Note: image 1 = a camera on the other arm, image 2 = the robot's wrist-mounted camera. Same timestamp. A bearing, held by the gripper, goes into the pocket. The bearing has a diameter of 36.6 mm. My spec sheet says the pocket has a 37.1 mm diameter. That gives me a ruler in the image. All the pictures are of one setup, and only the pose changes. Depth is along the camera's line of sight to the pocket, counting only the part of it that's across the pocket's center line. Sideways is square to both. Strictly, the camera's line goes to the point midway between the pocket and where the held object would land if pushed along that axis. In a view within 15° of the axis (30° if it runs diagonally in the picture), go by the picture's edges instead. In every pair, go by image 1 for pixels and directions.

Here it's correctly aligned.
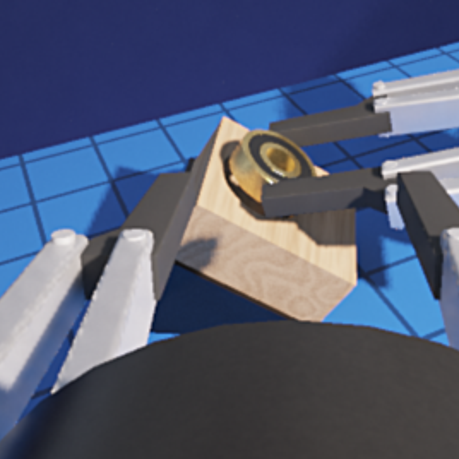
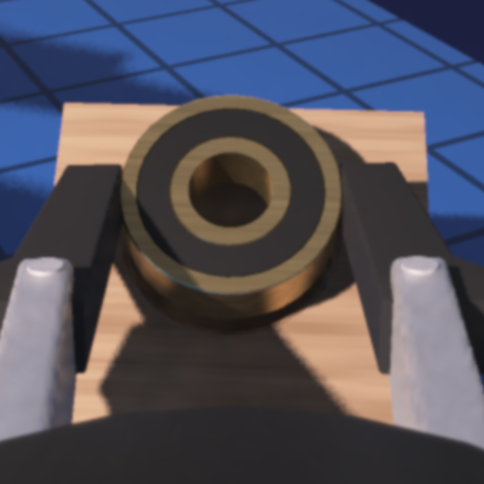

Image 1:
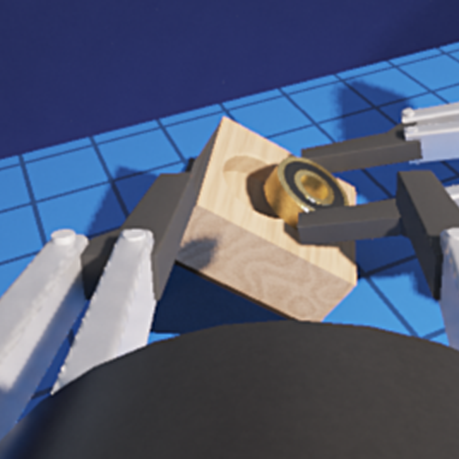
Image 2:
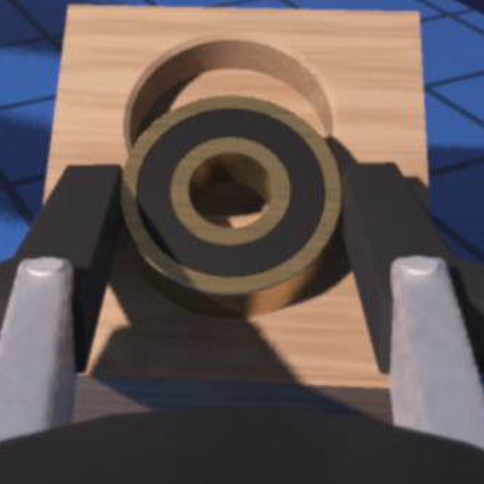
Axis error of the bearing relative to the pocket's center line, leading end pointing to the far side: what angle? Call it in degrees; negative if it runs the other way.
0
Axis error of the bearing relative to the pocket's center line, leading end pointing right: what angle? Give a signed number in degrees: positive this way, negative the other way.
0
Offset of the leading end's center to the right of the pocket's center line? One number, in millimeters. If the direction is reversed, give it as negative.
+18.4
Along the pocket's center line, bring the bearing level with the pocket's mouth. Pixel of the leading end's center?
(300, 204)
